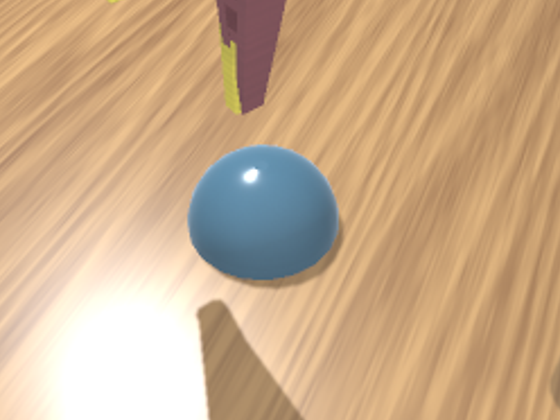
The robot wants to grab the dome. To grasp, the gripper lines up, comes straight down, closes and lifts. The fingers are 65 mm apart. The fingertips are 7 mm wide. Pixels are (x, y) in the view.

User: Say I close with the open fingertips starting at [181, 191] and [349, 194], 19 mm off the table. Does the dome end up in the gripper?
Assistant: No.
